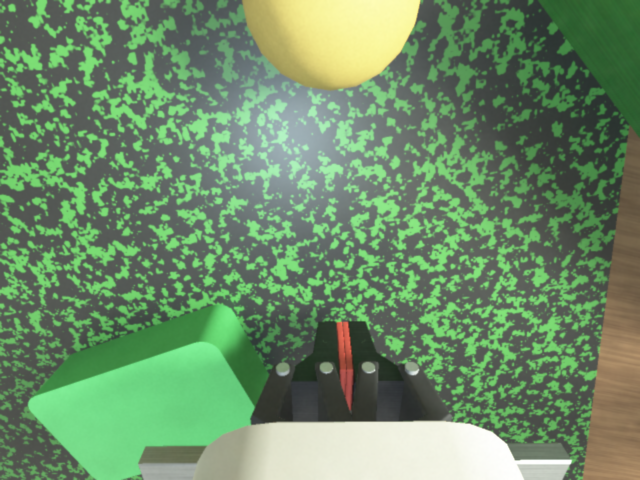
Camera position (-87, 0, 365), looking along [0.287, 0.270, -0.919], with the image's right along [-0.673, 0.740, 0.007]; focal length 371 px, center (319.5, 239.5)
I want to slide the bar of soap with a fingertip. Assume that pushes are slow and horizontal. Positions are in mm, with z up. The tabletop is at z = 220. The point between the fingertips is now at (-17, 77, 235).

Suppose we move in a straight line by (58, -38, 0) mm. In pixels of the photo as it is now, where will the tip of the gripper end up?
(190, 371)

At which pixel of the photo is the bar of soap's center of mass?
(162, 395)

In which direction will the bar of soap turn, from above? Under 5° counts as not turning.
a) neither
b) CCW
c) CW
b

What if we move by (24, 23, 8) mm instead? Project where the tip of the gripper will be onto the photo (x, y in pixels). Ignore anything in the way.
(342, 411)

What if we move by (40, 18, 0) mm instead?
(311, 411)

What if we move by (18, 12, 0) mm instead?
(334, 378)
